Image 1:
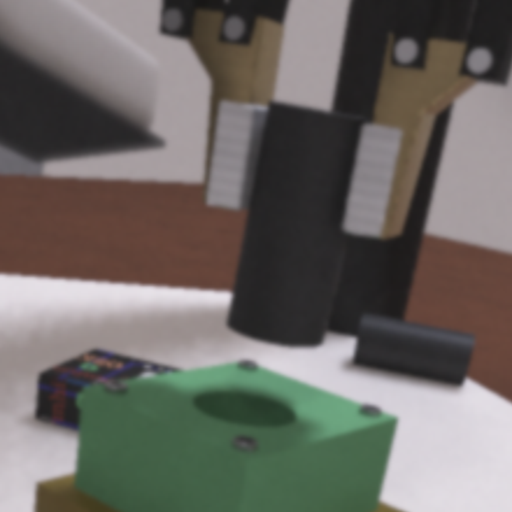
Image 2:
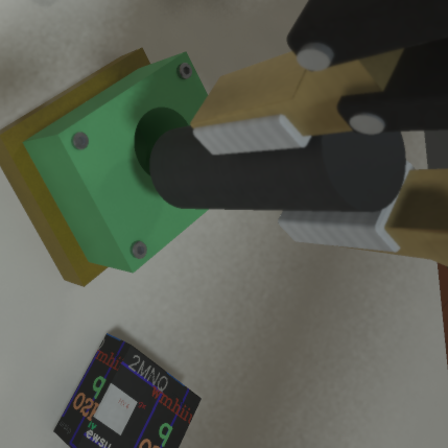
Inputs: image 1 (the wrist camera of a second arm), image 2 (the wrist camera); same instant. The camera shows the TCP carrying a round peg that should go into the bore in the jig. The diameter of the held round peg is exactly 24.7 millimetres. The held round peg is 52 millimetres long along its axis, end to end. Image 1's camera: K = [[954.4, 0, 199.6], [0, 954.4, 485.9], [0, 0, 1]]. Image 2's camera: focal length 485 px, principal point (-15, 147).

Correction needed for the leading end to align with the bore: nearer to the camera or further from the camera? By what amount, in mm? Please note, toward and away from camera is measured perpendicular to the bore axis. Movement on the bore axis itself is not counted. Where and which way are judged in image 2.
Further, 9.1 mm
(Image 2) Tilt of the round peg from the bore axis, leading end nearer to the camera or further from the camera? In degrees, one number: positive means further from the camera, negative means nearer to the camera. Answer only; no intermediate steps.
1
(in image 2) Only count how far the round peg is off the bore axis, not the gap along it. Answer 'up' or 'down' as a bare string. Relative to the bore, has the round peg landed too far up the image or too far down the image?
down
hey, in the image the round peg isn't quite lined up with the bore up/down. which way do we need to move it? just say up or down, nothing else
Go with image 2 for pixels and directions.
up
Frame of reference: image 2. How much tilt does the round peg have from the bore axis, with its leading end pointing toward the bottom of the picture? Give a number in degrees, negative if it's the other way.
2
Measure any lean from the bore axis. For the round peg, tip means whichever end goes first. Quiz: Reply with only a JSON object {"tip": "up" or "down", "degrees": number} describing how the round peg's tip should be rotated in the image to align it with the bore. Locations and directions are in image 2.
{"tip": "up", "degrees": 2}
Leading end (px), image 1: (274, 332)
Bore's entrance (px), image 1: (244, 408)
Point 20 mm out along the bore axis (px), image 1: (258, 328)
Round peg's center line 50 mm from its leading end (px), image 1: (320, 120)
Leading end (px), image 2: (183, 168)
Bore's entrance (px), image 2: (164, 144)
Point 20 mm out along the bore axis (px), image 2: (210, 138)
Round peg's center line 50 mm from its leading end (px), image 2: (354, 152)
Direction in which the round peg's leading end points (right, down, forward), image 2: [-0.33, 0.11, 0.94]
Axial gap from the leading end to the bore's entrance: 17.1 mm
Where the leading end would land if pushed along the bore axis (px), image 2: (146, 170)
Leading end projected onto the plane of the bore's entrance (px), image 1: (263, 397)
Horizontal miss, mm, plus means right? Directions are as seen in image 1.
4.1 mm
